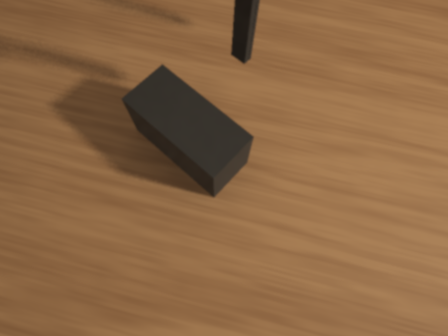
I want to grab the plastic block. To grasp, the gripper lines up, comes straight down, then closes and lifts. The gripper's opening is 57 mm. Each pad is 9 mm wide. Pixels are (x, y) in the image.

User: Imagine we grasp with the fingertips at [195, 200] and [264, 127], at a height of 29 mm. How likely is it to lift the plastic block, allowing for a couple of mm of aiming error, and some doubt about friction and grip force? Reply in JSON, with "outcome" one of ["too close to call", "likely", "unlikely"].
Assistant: {"outcome": "likely"}
